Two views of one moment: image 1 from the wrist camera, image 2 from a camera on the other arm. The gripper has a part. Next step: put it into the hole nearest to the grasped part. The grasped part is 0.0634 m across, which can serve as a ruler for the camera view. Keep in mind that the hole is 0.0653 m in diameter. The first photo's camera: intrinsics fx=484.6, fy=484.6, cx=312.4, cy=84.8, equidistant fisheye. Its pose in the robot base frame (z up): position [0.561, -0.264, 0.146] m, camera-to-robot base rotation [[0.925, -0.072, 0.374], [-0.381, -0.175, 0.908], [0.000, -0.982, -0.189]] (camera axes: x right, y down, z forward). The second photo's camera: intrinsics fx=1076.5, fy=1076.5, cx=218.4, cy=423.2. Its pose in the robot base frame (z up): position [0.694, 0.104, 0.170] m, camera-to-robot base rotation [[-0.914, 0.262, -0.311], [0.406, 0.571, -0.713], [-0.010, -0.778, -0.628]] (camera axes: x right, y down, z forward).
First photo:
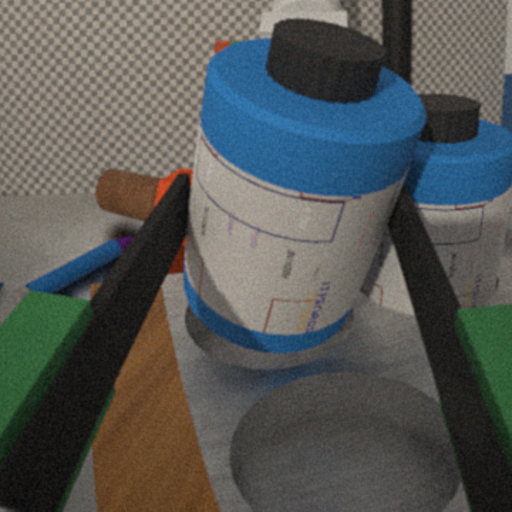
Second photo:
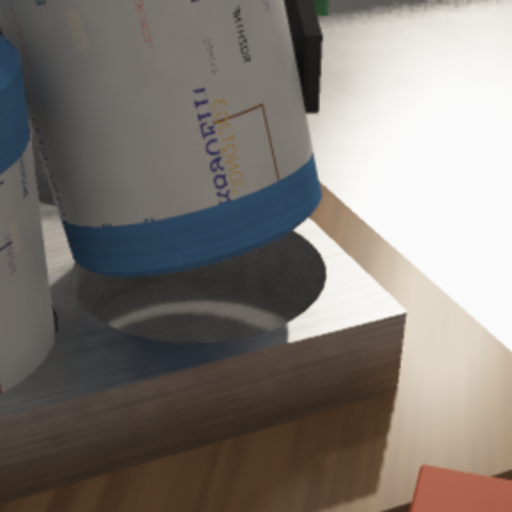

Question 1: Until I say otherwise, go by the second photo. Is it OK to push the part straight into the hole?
Not yet. Swing the part's upper end 13° right and 12° closer to the camera, pivoting on its bottom. Then slide it straight in.
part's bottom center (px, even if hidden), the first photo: [267, 287]
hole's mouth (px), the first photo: [268, 311]
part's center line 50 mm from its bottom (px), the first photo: [294, 182]
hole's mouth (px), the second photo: [199, 270]
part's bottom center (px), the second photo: [198, 229]
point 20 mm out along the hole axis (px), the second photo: [197, 199]
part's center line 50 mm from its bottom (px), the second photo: [144, 21]
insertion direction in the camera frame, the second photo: [0.01, 0.78, 0.63]
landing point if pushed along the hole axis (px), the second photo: [199, 270]
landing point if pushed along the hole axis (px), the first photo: [268, 311]
